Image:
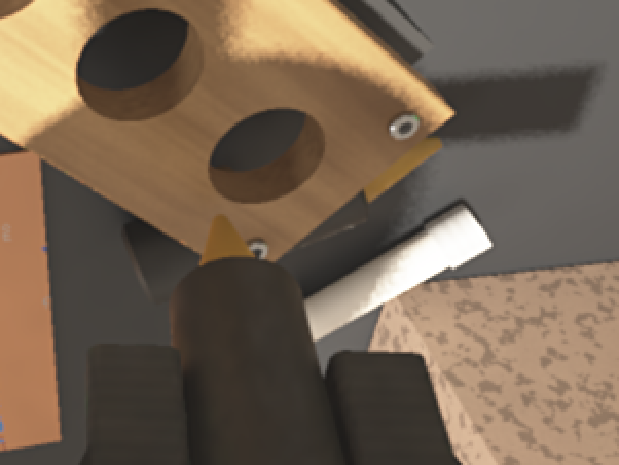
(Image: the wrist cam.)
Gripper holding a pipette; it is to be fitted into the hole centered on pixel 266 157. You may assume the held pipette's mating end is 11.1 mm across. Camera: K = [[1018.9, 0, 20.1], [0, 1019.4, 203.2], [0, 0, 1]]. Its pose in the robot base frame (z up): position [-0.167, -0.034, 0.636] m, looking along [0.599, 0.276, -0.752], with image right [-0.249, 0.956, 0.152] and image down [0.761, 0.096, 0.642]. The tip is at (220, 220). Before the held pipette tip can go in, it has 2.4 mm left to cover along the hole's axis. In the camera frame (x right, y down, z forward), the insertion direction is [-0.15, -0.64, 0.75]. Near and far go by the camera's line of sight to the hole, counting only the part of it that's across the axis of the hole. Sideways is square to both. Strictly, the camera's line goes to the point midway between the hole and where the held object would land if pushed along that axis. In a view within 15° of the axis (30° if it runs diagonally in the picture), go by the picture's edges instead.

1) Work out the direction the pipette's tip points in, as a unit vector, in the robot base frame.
[0.01, 0.21, -0.98]
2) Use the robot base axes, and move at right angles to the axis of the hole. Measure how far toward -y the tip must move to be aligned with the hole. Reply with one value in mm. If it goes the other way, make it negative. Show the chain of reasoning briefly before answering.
Move to the right ≈ 9.4 mm, along [-0.67, 0.74, 0.00]
Move further from the camera ≈ -4.7 mm, along [0.74, 0.67, 0.00]
y: 9.4 × 0.74 + -4.7 × 0.67 = 3.8 mm
Answer: -3.8
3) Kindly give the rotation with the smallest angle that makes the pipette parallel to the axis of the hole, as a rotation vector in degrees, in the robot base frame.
[-12, 0, 0]
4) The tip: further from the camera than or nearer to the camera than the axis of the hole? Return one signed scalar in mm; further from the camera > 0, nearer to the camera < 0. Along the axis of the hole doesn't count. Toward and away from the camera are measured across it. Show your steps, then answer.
Tip at (220, 220), hole at (266, 157)
Gap along the axis ≈ 2.4 mm
Pushed straight in, it lands at (215, 209)
Its miss has a component of 24.2 px further from the camera
Scale that way ≈ 5.17 px/mm
Offset = 24.2 / 5.17 = 4.7 mm
Answer: 4.7
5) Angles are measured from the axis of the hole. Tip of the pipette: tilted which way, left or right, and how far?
9° to the right
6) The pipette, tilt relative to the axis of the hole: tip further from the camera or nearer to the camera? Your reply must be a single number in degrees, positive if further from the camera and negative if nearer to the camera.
8
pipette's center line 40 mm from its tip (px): (260, 449)
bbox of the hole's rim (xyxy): [208, 108, 325, 203]
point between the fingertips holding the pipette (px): (248, 377)
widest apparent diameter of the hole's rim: 124 px
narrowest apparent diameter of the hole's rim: 87 px
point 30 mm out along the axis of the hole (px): (354, 317)
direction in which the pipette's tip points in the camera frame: [0.05, -0.60, 0.80]
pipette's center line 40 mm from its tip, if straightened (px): (329, 459)
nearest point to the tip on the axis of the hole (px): (272, 168)
